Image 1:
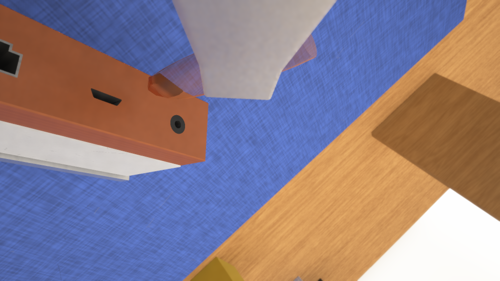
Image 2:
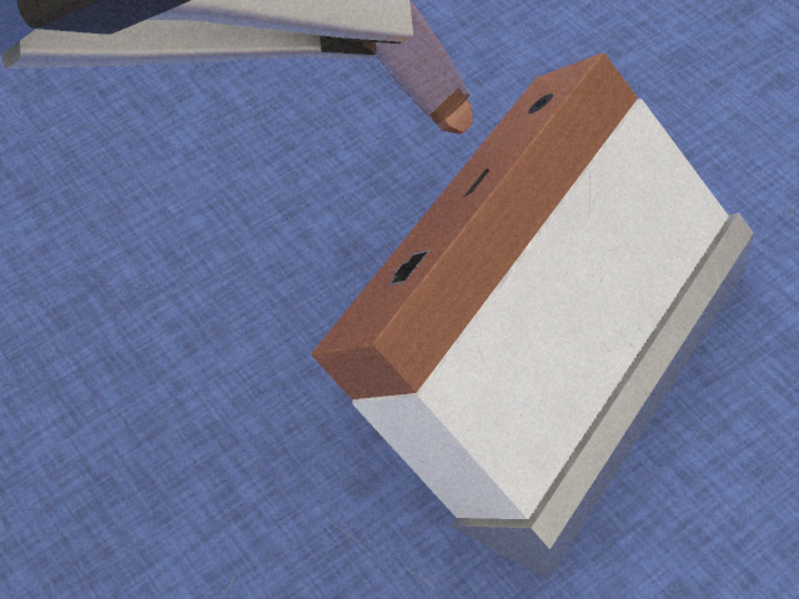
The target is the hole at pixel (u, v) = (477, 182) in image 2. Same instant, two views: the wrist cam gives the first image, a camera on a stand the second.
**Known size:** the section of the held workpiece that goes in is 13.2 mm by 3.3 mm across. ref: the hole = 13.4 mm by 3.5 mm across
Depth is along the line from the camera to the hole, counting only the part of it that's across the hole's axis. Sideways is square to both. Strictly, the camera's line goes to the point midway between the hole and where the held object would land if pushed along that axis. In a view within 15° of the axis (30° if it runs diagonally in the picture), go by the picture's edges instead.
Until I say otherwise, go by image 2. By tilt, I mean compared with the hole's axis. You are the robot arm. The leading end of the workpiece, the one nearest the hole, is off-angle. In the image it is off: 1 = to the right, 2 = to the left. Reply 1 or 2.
2
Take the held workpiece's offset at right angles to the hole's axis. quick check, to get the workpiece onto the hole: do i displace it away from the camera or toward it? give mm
toward the camera, 11.4 mm
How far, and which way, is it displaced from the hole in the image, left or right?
7.6 mm right
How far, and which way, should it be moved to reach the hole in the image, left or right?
7.6 mm left
